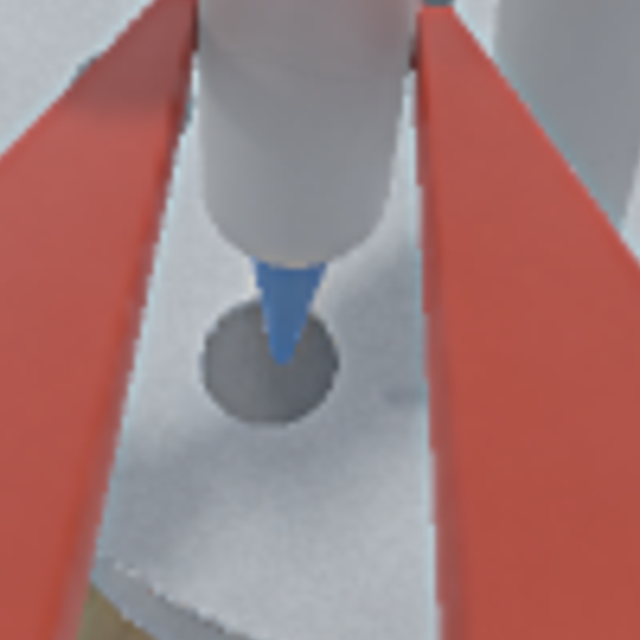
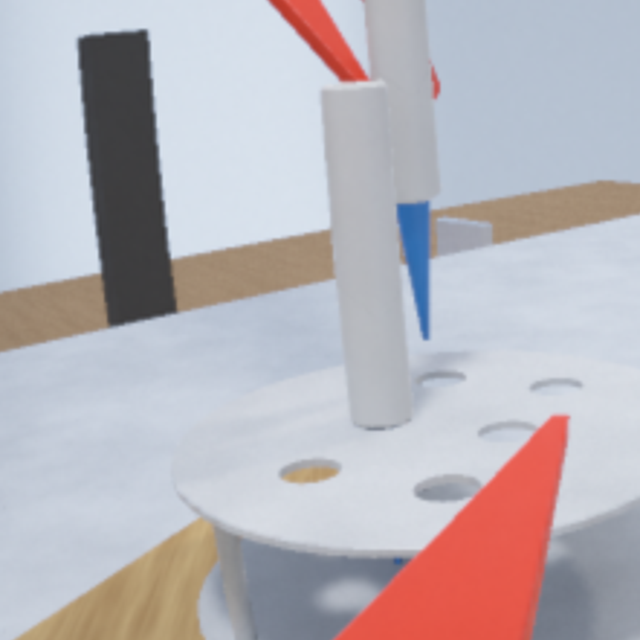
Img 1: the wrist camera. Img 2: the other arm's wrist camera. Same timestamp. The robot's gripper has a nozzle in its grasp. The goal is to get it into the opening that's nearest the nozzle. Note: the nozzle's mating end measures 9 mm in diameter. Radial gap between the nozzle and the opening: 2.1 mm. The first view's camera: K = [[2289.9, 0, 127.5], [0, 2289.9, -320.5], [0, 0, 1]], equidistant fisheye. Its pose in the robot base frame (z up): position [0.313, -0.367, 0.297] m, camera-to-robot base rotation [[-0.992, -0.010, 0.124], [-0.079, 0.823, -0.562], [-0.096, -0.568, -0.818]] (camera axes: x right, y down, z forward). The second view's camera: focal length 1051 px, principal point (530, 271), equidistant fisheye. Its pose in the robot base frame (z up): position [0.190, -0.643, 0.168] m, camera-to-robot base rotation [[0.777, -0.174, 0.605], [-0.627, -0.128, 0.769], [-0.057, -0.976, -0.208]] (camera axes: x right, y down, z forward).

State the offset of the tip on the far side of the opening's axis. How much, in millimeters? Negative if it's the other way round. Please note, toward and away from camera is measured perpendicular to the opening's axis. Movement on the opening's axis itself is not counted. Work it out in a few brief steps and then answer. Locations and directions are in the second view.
The second view: tip at (426, 339), opening at (440, 378)
The first view: tip at (282, 354), opening at (268, 361)
Let g be the gap along the axis, d the offset away from the second view's camera, and s the offset to the right in the second view
s ≈ -2.8 mm
In the second view it looks 9.9 mm out along the axis: 0.95 g + 0.3 d = 9.9
In the first view it looks 0.4 mm out along the axis: 0.31 g - 0.7 d + 0.65 s = 0.4
Solving: g = 10.0 mm, d = 1.3 mm
So: 1.3

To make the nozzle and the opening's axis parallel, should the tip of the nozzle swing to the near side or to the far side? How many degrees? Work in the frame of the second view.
Near side, 5 degrees

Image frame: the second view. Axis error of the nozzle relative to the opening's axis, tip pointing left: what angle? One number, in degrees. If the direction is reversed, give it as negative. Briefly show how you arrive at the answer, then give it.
Tip at (426, 339)
50 mm back along its center line: (406, 139)
If it were straight, that would be at (410, 136)
The difference has a component of 4.0 px left
At about 4.21 px/mm, that's 4.0 / 4.21 = 1.0 mm
Its back end leans asin(1.0 / 50) = 1° that way, so its tip points right
So: -1
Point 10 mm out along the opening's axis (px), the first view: (264, 327)
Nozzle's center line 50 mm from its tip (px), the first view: (301, 101)
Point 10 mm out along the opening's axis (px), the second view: (437, 340)
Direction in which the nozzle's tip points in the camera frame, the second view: [0.07, 0.96, 0.29]
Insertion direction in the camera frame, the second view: [0.06, 0.98, 0.21]
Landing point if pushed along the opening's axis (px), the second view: (429, 378)
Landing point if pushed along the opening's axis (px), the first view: (285, 386)

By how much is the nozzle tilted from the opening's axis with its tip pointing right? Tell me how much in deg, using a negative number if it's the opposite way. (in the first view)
-4
